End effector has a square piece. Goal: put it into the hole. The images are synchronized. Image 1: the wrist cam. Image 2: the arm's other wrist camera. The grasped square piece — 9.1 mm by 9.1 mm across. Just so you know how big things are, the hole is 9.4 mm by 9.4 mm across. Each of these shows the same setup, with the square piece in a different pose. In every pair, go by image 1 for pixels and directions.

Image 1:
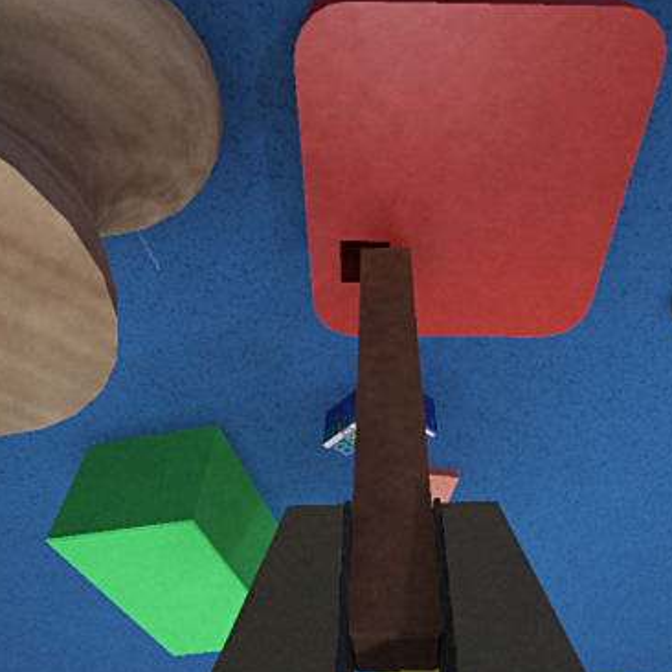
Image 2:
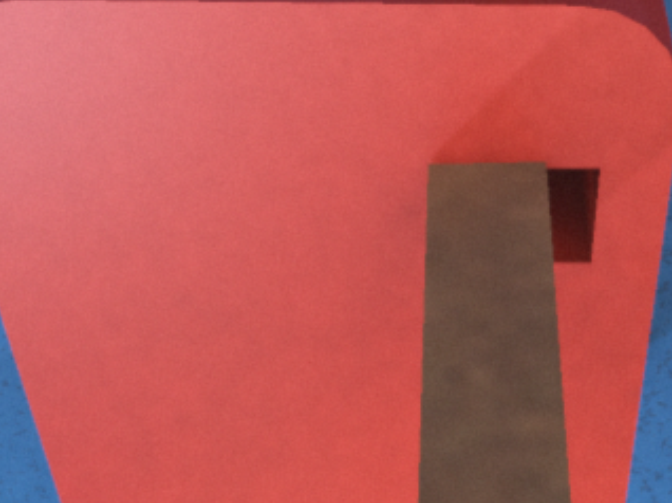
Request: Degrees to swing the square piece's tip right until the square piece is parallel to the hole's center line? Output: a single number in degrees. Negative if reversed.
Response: 0

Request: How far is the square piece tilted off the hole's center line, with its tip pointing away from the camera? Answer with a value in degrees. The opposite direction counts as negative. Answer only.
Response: 0
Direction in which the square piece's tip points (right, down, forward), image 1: [-0.02, -0.66, 0.75]

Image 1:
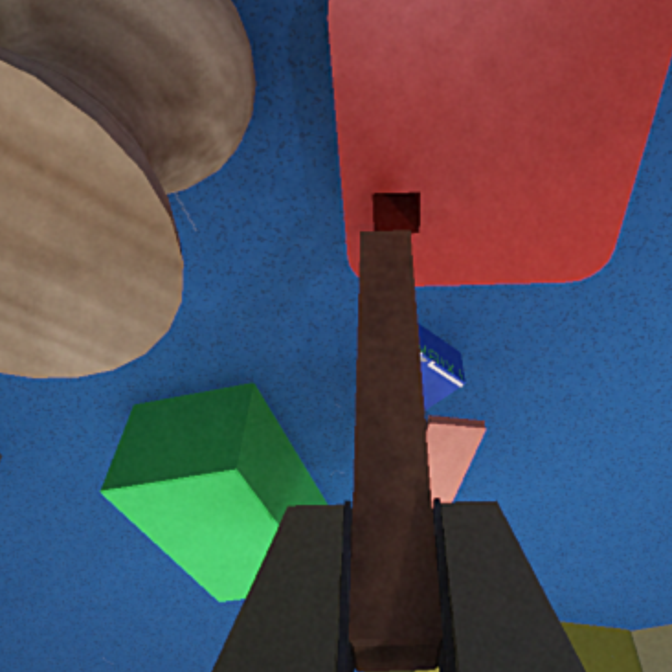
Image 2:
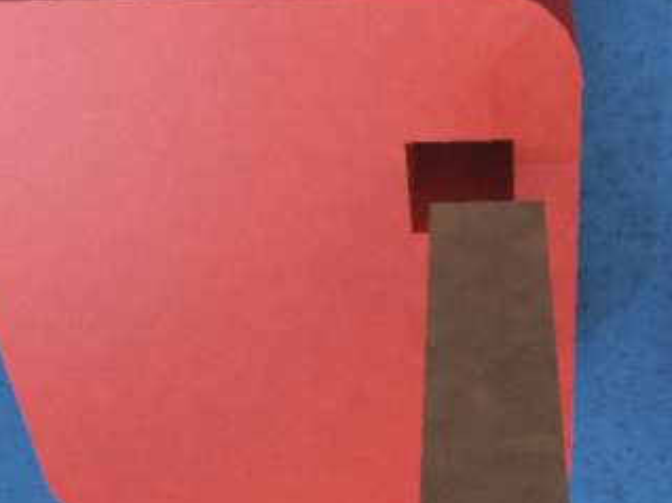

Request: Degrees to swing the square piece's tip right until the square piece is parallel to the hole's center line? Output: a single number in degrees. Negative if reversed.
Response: 0

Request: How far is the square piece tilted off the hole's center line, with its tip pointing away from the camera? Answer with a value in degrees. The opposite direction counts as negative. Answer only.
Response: -1
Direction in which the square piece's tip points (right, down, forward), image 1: [-0.02, -0.71, 0.71]
